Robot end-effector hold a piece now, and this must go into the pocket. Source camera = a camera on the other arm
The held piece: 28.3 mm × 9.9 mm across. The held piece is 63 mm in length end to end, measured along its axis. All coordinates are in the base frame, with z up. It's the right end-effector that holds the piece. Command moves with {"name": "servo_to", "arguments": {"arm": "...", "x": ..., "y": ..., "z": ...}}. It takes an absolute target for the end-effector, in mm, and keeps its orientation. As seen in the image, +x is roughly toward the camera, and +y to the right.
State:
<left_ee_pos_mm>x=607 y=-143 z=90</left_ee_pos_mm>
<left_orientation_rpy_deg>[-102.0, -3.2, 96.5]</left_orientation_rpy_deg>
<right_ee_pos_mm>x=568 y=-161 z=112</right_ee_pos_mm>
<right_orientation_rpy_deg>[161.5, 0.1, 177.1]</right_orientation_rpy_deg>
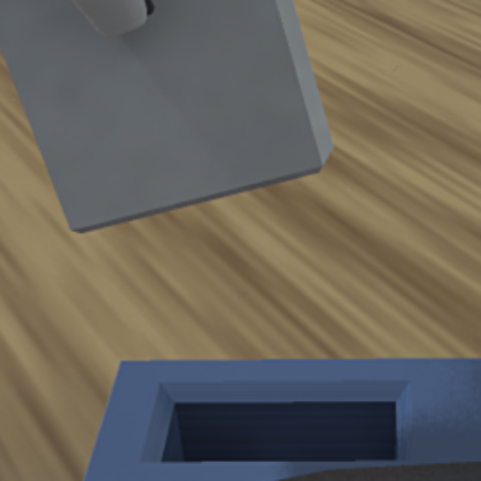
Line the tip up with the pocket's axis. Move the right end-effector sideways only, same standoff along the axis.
{"name": "servo_to", "arguments": {"arm": "right", "x": 568, "y": -155, "z": 112}}

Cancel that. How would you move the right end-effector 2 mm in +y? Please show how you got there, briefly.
Now at x=568 y=-161 z=112
Move by x=0 y=2 z=0
x: 568 + 0 = 568
y: -161 + 2 = -159
z: 112 + 0 = 112
So: {"name": "servo_to", "arguments": {"arm": "right", "x": 568, "y": -159, "z": 112}}
